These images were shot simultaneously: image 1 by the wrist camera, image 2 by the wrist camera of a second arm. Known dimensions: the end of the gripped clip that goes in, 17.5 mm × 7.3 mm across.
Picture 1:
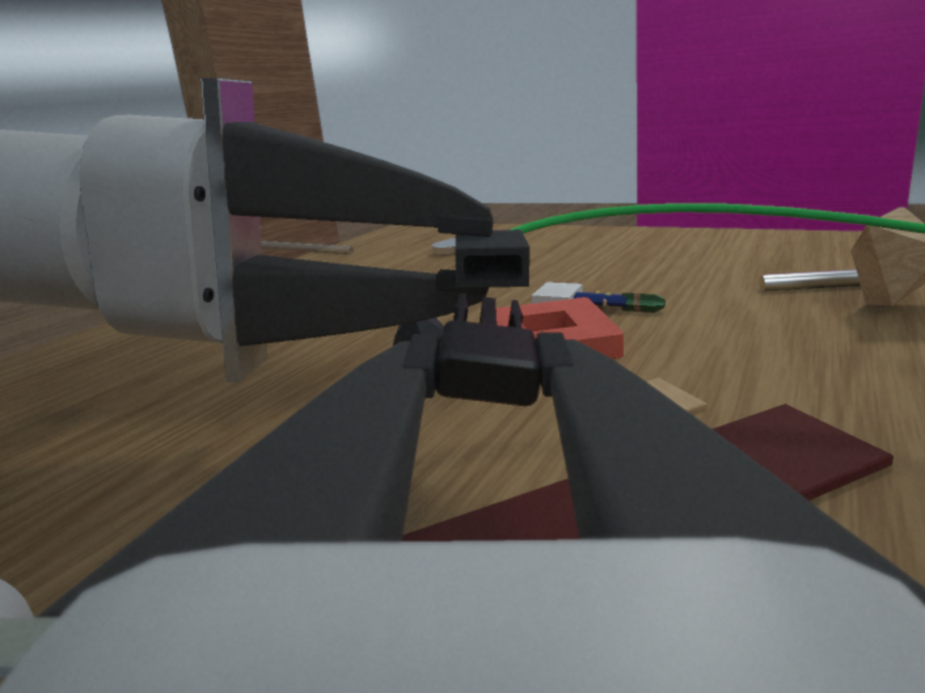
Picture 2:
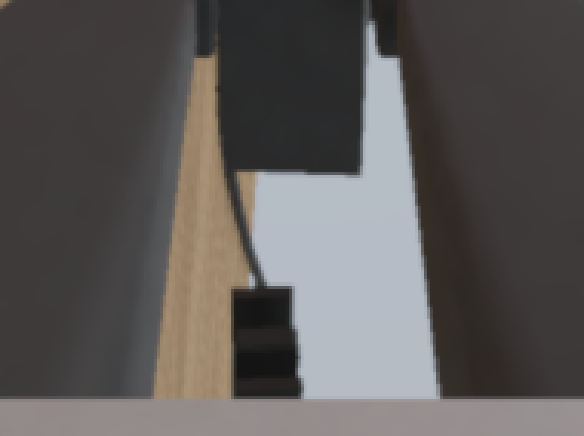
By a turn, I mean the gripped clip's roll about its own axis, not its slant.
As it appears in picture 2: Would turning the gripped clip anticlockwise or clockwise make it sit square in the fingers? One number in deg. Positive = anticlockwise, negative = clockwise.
-8.3

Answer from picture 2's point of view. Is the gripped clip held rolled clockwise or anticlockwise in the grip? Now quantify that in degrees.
anticlockwise, 8.3°
